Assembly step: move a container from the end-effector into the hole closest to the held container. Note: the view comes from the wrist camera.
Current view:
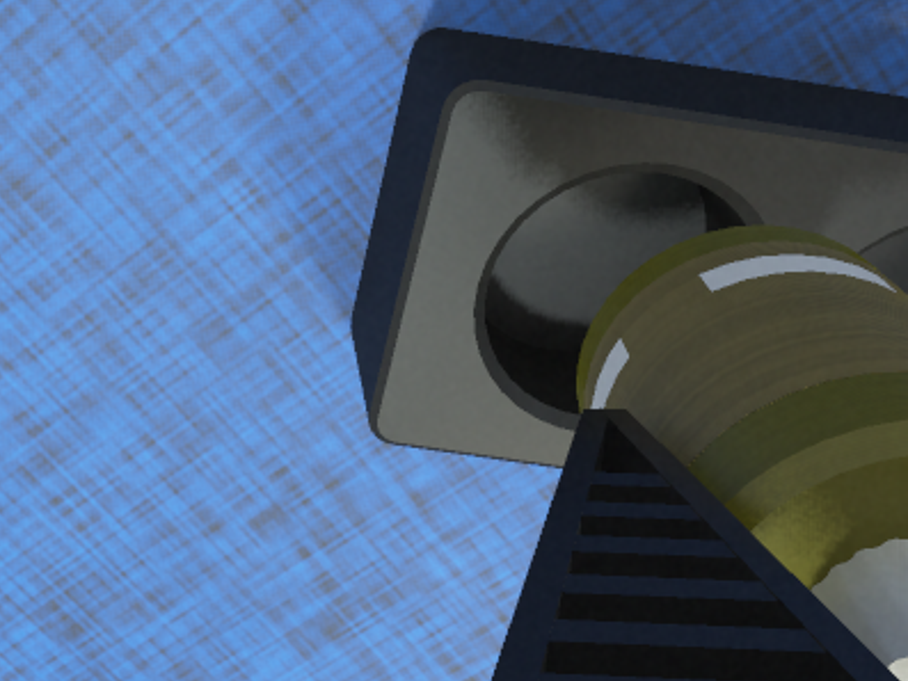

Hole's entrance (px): (624, 305)
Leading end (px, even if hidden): (734, 367)
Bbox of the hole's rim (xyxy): [488, 176, 765, 423]
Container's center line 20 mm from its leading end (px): (788, 446)
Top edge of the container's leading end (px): (761, 236)
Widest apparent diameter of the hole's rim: 286 px
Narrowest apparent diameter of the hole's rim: 237 px
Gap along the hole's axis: 33.7 mm
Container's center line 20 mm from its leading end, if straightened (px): (803, 453)
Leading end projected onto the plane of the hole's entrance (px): (649, 261)
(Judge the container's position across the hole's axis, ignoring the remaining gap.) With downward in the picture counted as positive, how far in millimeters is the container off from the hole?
-7.3 mm
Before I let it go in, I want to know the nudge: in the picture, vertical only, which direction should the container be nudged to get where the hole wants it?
Down
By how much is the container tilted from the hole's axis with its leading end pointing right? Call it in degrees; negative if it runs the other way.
5
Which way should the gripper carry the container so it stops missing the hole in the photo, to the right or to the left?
It should carry it to the left.
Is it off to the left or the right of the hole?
right
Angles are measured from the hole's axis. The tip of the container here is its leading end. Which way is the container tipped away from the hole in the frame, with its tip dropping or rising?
dropping
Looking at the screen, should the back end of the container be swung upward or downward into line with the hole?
downward
